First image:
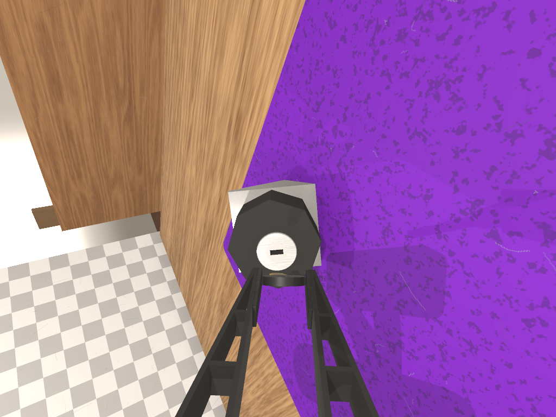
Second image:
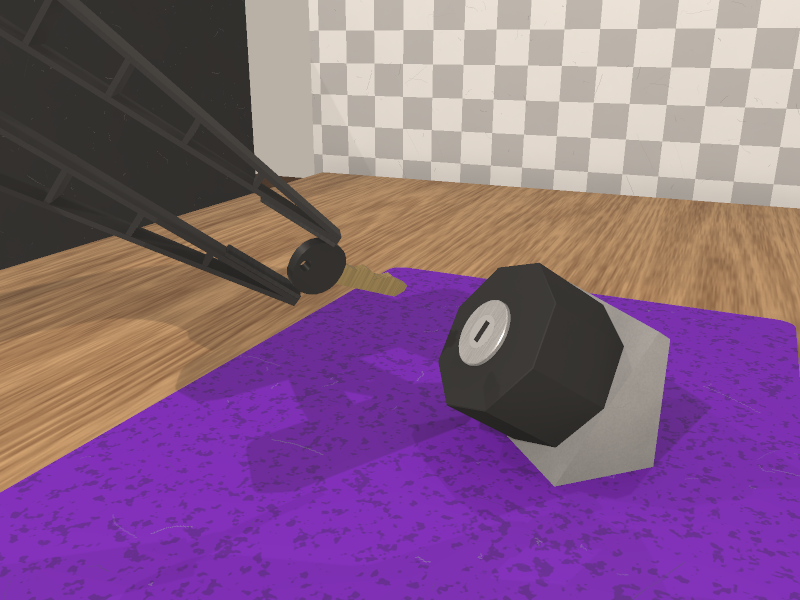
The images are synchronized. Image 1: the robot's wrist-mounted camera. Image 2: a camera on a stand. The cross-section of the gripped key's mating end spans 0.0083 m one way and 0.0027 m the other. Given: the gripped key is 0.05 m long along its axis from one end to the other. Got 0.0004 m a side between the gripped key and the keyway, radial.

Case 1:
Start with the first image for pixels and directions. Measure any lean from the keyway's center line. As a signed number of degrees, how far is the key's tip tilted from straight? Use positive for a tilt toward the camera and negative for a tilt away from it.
-23°
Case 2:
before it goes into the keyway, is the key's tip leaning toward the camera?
no
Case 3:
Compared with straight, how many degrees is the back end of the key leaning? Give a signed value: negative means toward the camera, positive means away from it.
-23°
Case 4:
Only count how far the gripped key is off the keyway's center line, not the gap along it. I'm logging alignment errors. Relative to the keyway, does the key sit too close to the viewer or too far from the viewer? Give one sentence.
It sits too close to the viewer.
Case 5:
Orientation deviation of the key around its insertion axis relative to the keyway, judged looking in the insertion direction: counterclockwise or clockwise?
clockwise
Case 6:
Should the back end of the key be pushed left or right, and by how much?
Left, 6°
